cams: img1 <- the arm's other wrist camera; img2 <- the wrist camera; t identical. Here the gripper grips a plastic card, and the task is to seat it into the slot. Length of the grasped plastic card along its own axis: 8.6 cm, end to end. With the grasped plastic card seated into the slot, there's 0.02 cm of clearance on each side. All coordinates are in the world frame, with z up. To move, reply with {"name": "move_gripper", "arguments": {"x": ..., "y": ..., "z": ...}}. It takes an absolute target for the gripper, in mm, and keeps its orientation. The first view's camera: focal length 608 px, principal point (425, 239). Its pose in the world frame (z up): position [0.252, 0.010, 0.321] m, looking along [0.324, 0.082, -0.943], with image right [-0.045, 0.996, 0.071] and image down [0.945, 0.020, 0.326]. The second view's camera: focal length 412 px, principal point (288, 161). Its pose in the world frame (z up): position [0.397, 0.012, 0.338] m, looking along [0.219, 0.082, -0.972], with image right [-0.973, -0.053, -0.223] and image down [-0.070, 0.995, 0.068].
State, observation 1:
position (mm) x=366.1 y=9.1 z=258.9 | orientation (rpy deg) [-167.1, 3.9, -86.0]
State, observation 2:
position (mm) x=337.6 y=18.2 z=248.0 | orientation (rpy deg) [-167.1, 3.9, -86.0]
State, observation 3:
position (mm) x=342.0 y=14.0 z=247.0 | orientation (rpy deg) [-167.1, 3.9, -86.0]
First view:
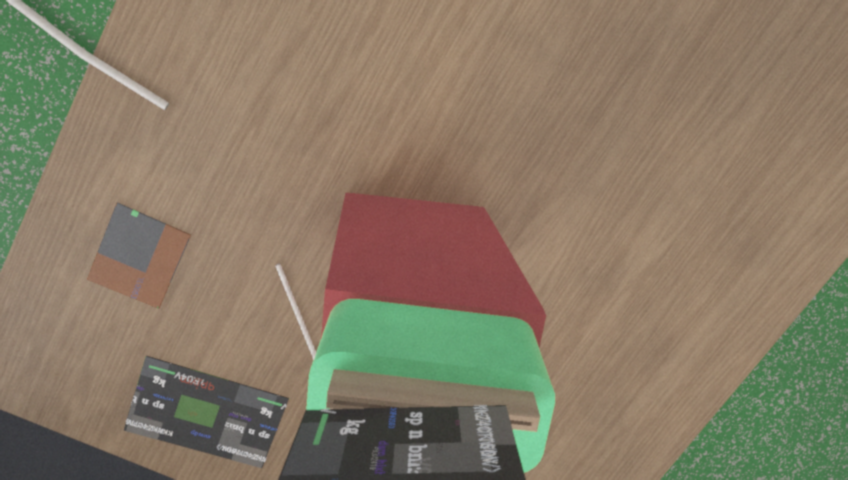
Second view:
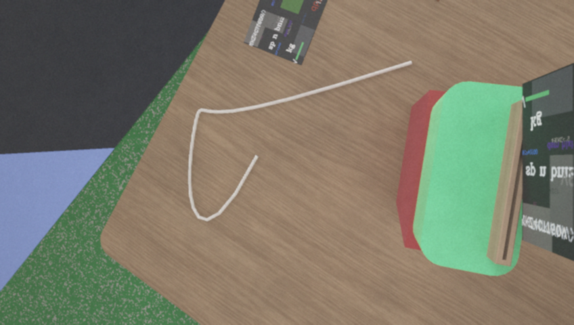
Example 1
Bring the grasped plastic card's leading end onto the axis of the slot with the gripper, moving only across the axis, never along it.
{"name": "move_gripper", "arguments": {"x": 343.4, "y": 21.5, "z": 247.6}}
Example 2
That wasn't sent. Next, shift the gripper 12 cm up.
{"name": "move_gripper", "arguments": {"x": 342.0, "y": 14.0, "z": 367.0}}
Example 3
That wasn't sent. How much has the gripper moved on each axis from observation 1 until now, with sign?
x=-24.1 y=4.9 z=-11.9
